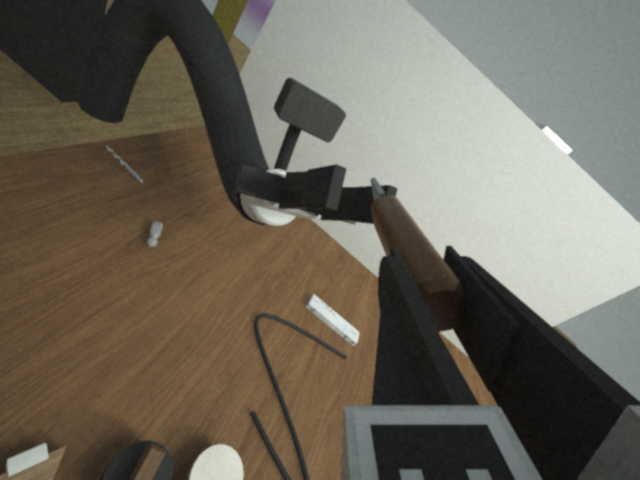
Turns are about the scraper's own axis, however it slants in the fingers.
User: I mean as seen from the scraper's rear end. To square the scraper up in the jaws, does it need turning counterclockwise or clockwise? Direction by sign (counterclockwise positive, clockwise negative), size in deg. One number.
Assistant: -14
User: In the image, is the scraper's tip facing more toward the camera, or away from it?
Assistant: away
